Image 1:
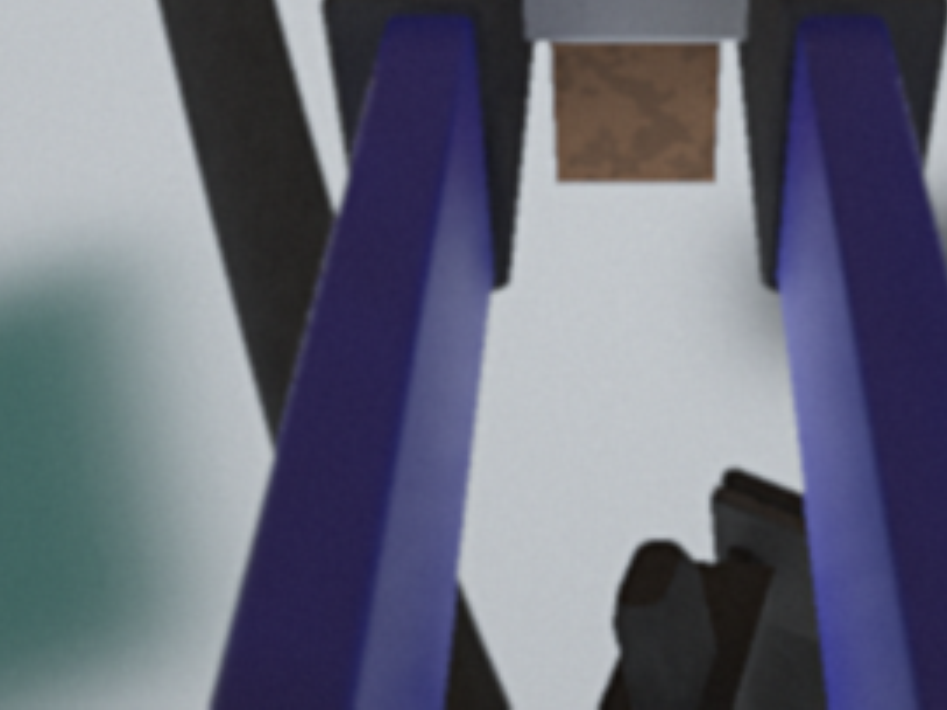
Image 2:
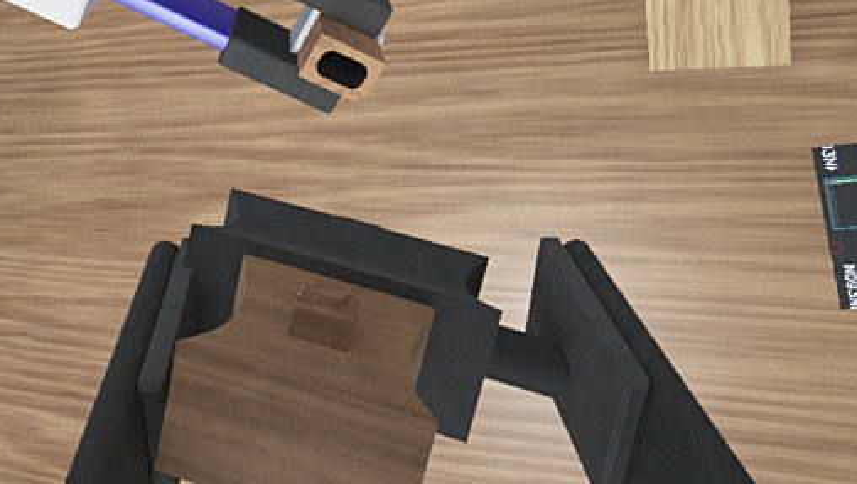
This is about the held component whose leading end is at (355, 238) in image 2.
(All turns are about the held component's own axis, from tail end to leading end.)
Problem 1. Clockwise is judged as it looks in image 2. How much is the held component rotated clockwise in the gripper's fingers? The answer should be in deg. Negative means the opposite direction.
11.9
